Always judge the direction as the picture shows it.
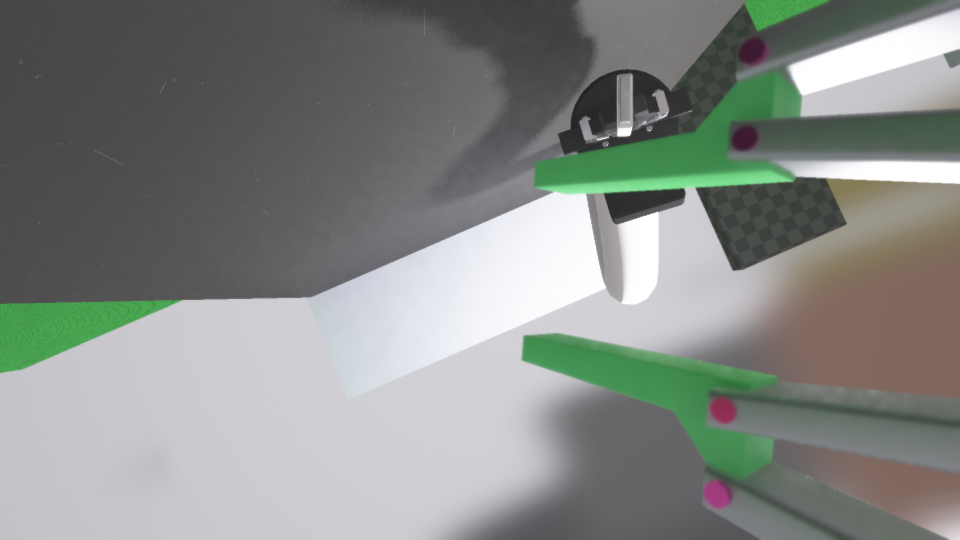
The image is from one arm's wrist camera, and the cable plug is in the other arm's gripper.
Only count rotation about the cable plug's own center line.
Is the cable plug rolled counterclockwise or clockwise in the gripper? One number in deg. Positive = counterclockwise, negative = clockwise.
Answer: -16
